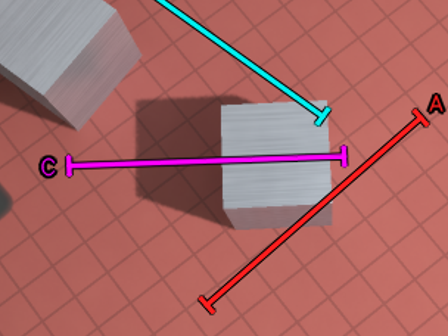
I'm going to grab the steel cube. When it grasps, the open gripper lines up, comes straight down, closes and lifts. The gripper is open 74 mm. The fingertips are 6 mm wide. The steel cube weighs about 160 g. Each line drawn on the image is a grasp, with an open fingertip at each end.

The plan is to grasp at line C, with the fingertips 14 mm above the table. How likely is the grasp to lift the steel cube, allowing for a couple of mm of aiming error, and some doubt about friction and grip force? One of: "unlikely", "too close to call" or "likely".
likely
